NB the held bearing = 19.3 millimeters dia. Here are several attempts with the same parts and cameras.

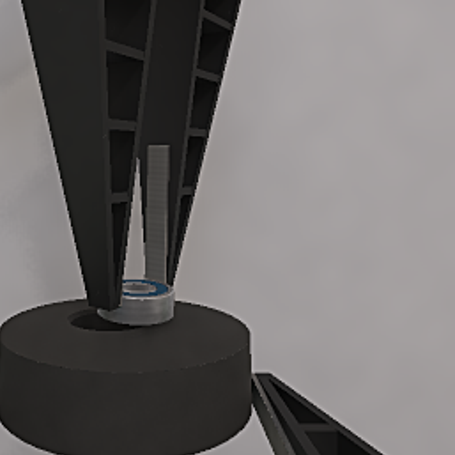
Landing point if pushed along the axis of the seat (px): (135, 322)

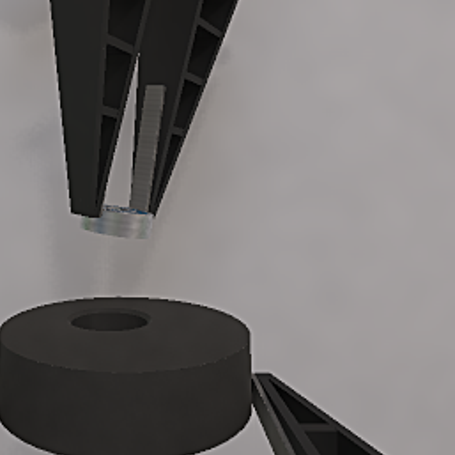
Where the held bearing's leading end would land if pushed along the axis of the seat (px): (114, 316)

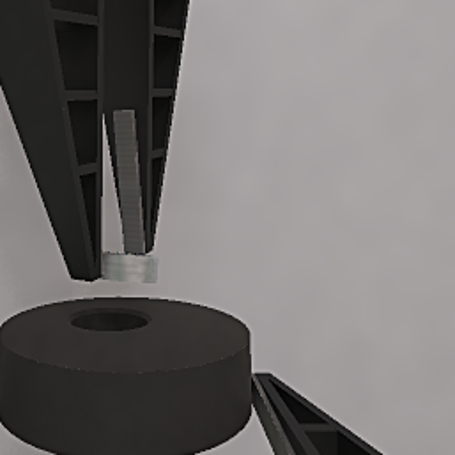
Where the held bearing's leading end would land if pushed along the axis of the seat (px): (118, 324)

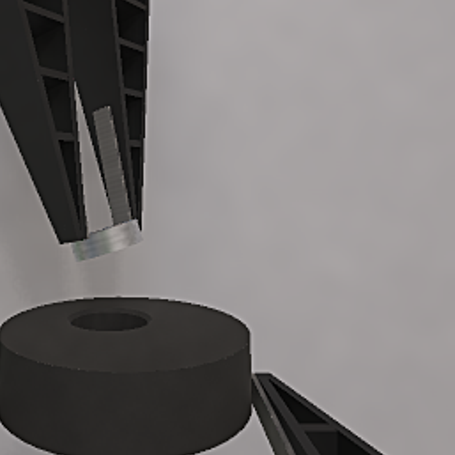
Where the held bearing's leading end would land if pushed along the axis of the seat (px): (108, 313)

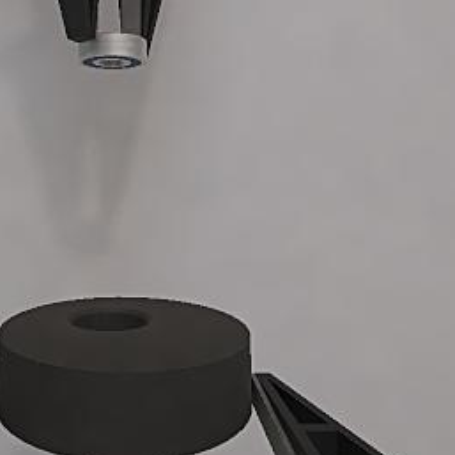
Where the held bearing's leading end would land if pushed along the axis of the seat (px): (109, 318)

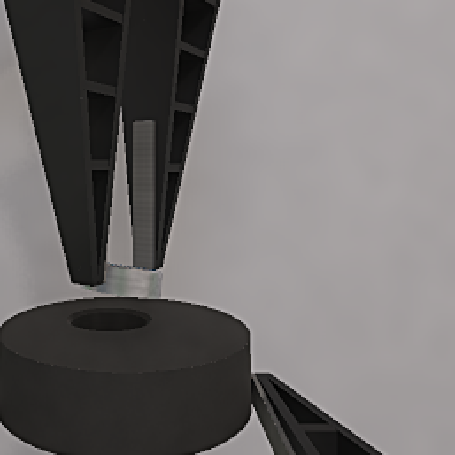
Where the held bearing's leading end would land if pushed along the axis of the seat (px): (120, 332)

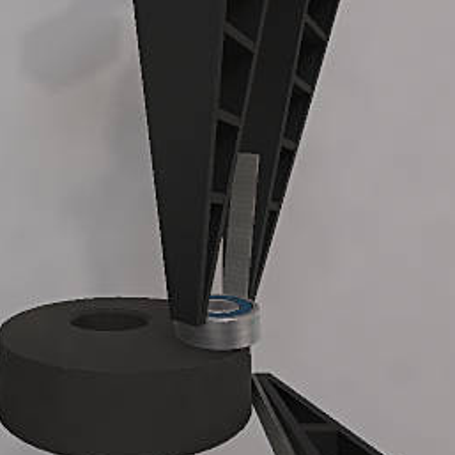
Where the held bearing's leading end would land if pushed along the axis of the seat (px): (217, 339)

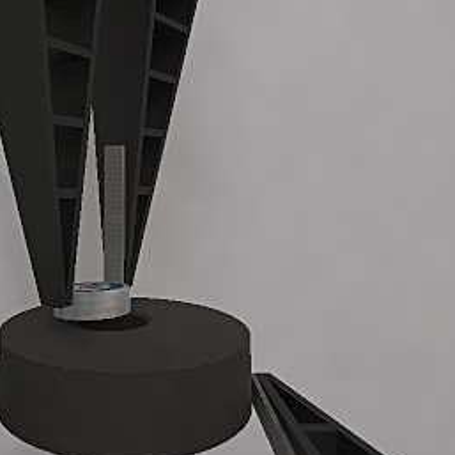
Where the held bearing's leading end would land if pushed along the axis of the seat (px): (92, 323)
